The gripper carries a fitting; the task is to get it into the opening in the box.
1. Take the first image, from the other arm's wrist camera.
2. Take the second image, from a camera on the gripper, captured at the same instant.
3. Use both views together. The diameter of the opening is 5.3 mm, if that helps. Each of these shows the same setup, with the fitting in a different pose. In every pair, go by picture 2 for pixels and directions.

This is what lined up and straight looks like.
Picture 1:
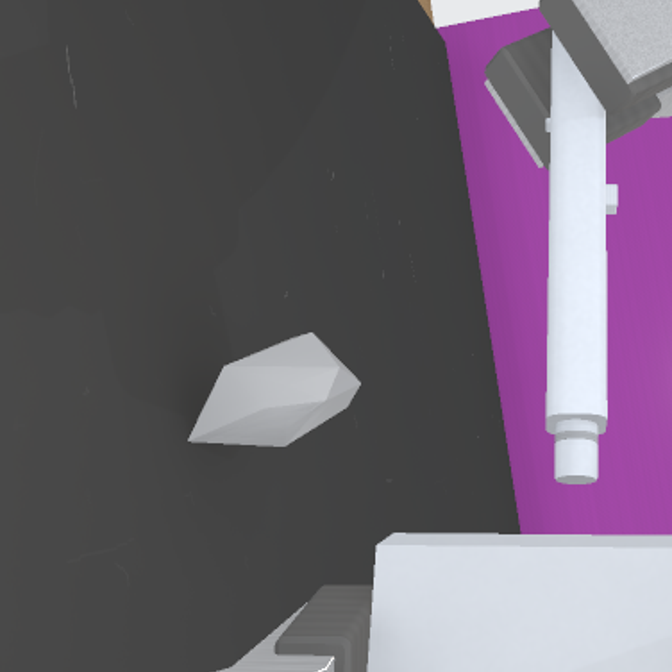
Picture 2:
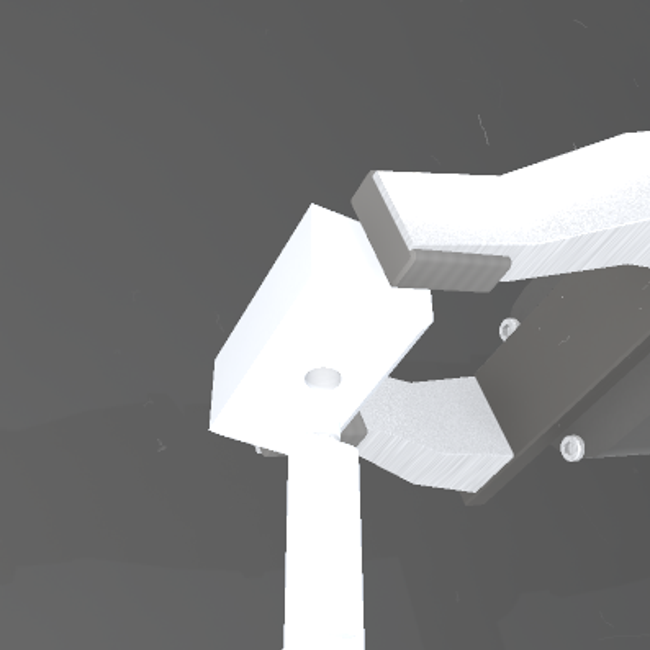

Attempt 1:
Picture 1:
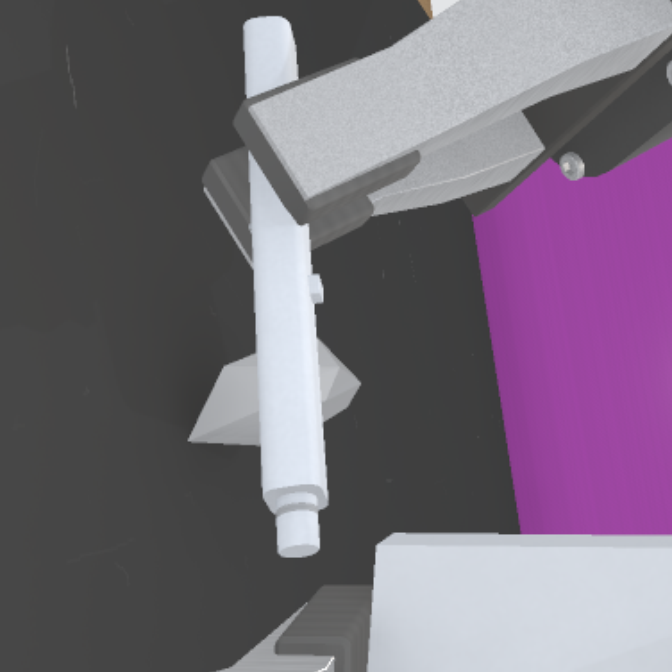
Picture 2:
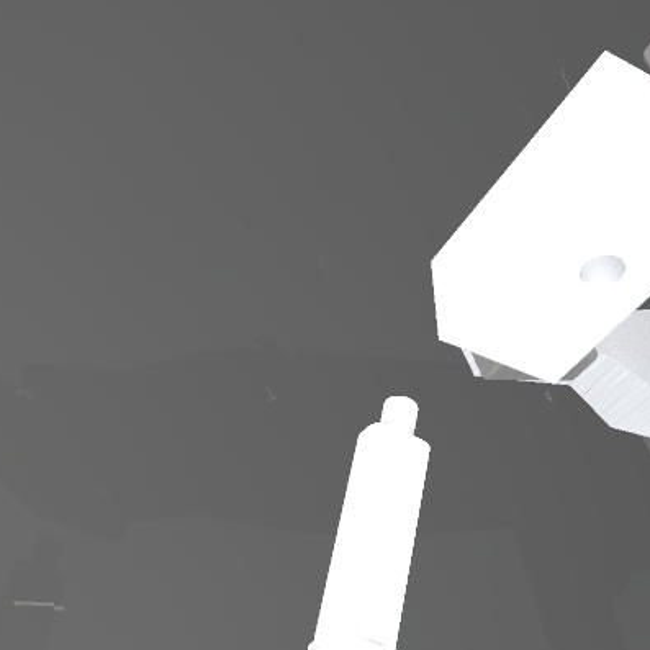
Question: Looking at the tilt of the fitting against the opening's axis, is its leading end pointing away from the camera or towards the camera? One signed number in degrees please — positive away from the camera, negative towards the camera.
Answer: -3

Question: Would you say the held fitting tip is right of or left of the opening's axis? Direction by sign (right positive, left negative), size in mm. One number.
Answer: -27
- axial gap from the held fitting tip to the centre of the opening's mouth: 1 mm

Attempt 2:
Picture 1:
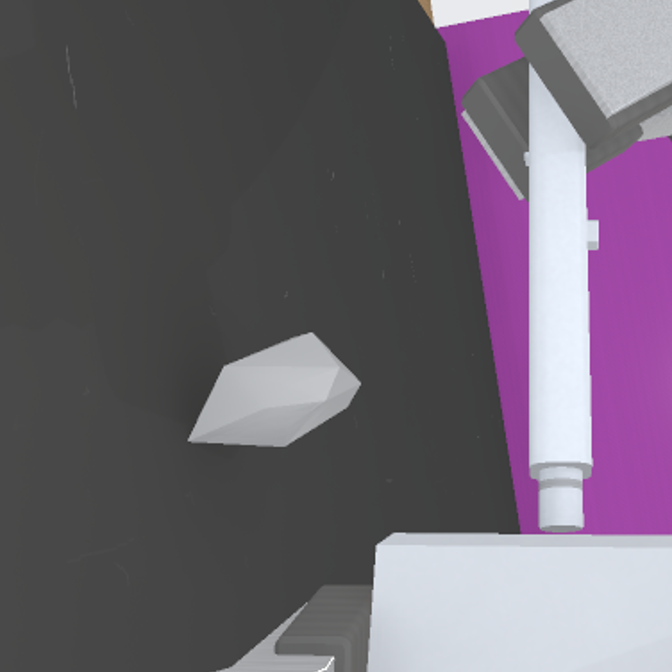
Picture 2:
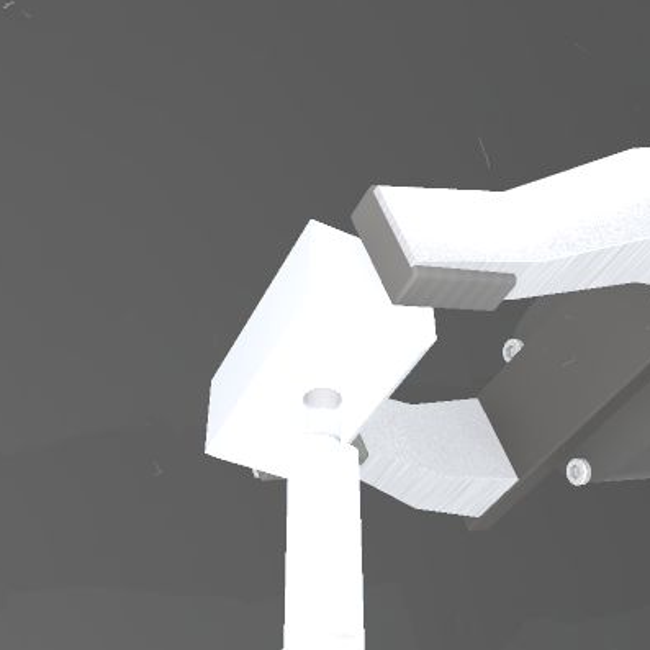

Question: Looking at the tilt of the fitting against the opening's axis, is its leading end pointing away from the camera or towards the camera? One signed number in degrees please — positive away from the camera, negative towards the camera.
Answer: -1

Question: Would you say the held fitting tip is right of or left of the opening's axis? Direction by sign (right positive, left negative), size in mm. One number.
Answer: 0
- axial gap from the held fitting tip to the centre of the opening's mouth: 2 mm

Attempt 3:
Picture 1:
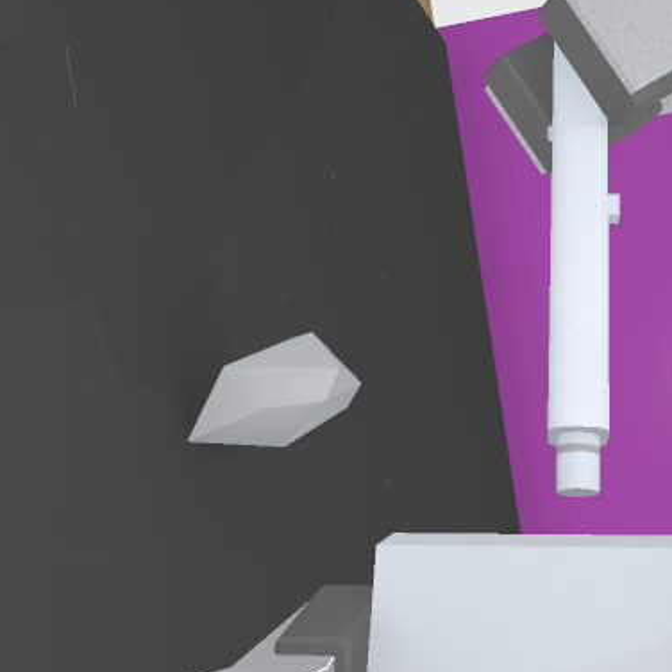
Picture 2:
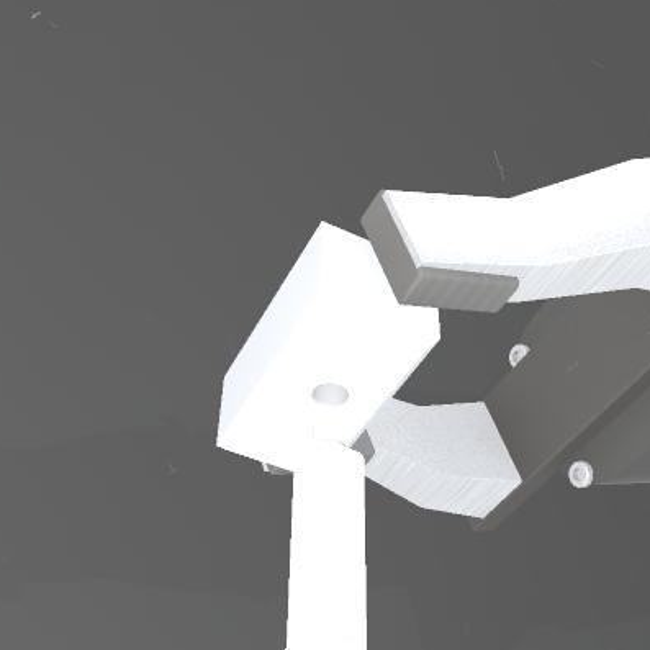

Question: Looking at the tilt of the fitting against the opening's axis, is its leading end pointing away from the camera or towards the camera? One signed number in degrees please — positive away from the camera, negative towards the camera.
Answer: 0

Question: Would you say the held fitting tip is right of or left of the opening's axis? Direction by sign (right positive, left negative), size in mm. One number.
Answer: 0
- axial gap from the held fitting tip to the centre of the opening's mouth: 6 mm

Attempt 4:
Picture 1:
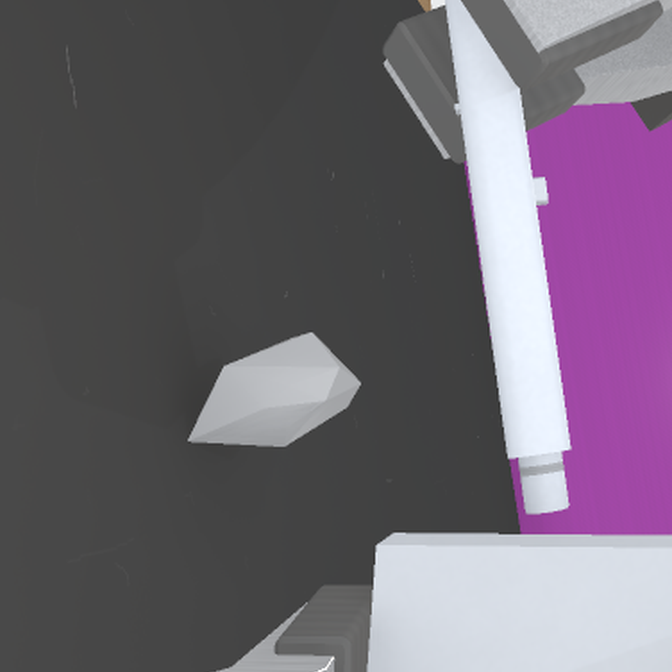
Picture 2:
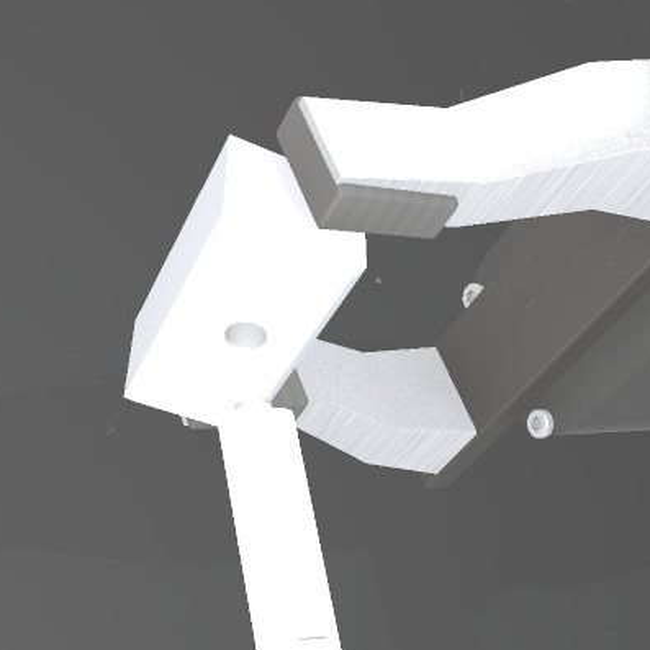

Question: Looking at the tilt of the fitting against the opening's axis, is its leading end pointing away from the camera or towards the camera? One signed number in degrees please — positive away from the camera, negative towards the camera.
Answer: -15

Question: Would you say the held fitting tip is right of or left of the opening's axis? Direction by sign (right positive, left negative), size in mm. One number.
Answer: 1
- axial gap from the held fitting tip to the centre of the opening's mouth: 3 mm
